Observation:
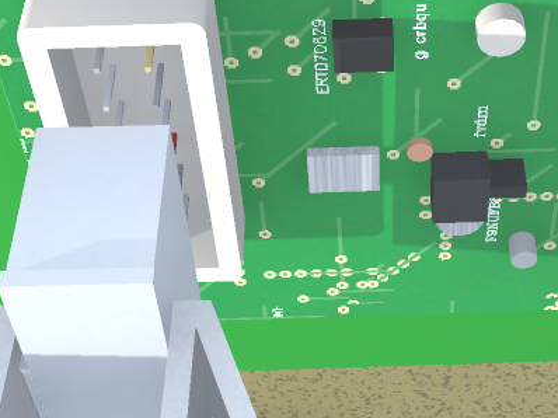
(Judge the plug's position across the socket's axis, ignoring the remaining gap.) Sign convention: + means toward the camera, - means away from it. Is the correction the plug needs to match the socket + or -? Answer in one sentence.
The correction is +.
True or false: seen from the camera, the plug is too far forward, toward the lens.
False
